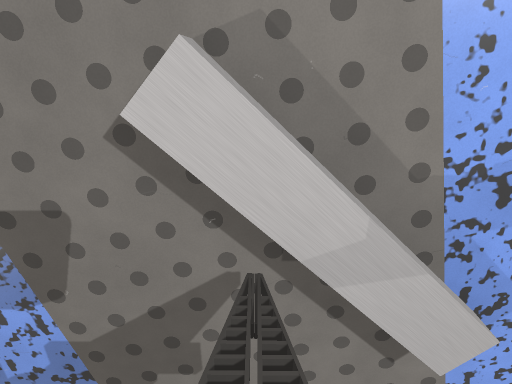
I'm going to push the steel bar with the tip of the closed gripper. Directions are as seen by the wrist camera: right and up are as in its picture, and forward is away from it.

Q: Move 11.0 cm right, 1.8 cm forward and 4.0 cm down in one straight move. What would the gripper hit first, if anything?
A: The steel bar

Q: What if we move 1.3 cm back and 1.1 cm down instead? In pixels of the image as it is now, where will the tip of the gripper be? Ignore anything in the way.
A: (254, 311)

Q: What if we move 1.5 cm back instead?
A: (254, 289)

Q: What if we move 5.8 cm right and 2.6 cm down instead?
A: (366, 330)
